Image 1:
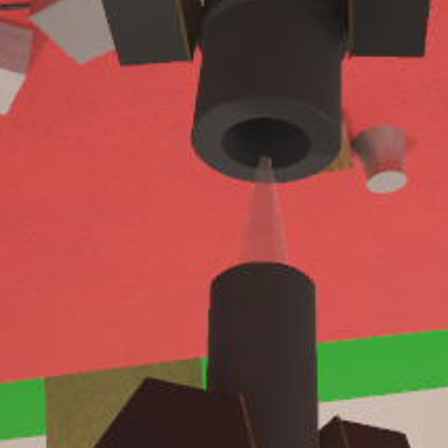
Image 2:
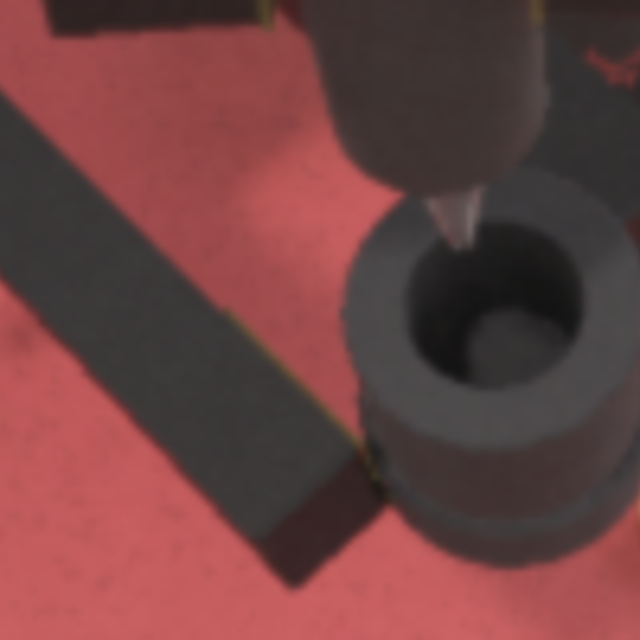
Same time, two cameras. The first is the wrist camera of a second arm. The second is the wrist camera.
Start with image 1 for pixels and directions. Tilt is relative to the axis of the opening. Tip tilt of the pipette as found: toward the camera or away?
As found, the tip is tilted 2.7° away from the camera.
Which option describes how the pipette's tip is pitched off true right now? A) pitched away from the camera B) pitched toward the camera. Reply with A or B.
A
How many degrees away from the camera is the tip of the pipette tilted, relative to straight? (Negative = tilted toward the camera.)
2.7°
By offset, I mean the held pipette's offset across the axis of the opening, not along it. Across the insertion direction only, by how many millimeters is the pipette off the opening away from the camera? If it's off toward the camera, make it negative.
-4.6 mm
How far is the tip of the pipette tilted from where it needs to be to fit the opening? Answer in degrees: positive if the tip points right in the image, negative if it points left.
-1.5°
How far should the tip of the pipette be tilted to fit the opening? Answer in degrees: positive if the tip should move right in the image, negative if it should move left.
+1.5°
